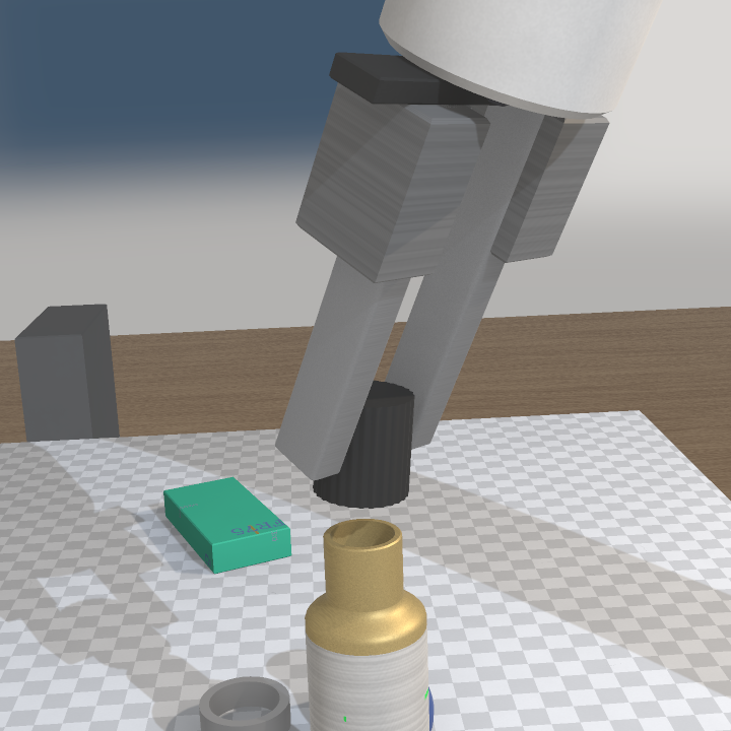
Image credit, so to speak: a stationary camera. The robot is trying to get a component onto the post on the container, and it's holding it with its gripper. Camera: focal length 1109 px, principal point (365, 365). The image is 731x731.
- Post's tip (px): (362, 533)
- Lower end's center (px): (360, 490)
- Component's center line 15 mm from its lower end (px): (363, 442)
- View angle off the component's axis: 68°
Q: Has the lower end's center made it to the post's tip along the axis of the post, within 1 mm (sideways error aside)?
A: No
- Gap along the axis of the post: 1.4 cm
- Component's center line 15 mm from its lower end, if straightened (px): (359, 442)
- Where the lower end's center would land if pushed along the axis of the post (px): (362, 533)
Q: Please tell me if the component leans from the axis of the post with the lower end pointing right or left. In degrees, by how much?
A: 5° left
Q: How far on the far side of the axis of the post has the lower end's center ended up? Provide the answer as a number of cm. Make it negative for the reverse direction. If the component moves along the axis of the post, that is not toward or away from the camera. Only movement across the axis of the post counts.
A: 0.0
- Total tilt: 5°
